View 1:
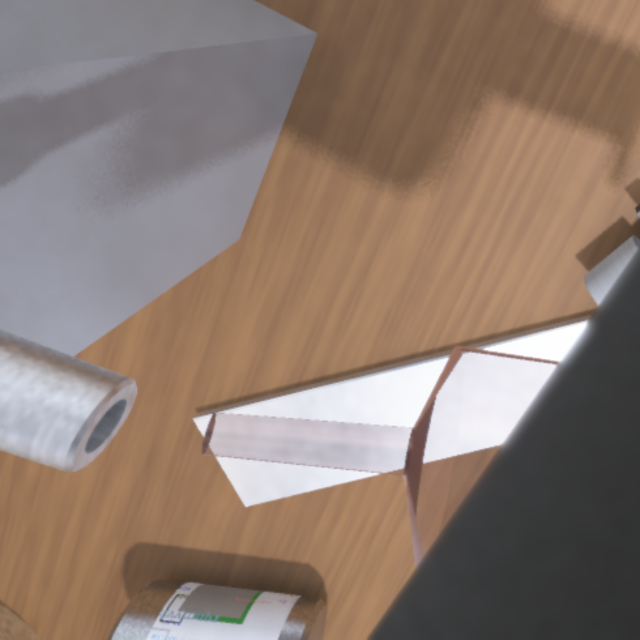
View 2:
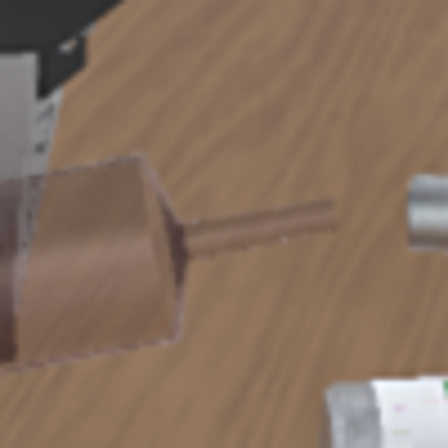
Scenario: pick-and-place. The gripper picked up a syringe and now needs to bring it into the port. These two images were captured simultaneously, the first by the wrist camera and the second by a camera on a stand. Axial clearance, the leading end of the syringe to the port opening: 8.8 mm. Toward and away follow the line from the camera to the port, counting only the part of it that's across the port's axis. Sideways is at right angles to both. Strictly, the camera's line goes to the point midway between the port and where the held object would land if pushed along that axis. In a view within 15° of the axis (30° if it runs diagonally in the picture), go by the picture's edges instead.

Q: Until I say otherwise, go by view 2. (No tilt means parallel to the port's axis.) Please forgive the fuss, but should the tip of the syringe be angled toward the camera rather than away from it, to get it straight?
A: Yes
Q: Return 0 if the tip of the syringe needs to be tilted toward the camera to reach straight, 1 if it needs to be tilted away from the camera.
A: 0
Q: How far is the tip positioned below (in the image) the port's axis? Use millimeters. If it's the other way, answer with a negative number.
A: +0.5
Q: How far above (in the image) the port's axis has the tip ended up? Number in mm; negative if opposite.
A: -0.5
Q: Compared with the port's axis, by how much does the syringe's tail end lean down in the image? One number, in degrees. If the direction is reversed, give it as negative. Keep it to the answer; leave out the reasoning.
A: +14
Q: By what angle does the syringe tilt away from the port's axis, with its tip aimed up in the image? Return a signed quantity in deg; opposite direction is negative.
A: +14
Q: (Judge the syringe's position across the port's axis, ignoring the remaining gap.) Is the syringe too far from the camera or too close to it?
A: Too close to the camera, by 4.0 mm.
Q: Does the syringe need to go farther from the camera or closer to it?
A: Farther from the camera, by 4.0 mm.
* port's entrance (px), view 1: (106, 425)
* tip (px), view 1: (209, 433)
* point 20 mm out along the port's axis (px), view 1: (311, 498)
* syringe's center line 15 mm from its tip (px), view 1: (373, 448)
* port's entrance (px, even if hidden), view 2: (411, 212)
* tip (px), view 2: (335, 213)
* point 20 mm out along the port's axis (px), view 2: (250, 205)
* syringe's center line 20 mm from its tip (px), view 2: (174, 244)
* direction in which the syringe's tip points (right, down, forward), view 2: [0.98, -0.19, -0.02]
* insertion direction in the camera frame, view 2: [0.99, 0.05, -0.14]
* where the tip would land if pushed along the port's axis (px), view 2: (406, 216)
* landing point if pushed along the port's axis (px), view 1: (112, 398)
